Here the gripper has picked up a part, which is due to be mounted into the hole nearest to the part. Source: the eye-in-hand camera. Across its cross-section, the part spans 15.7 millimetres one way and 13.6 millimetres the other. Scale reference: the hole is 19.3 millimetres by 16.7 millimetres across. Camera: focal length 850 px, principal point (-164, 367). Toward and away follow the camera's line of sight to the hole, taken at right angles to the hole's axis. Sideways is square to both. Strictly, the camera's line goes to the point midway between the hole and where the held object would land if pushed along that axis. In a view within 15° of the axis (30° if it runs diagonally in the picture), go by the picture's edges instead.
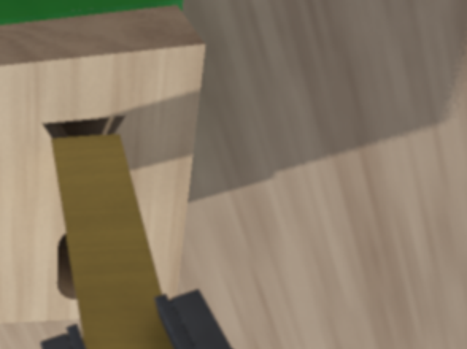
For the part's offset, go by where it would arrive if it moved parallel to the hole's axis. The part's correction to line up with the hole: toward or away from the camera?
Toward
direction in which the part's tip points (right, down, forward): [0.08, -0.73, 0.68]
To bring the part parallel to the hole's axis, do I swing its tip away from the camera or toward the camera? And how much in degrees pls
9 deg away
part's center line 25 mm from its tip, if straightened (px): (96, 200)
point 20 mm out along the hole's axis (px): (93, 178)
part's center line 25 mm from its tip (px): (96, 216)
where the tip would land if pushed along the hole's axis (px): (82, 149)
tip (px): (83, 152)
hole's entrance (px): (82, 141)
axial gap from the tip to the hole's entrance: 1.8 mm
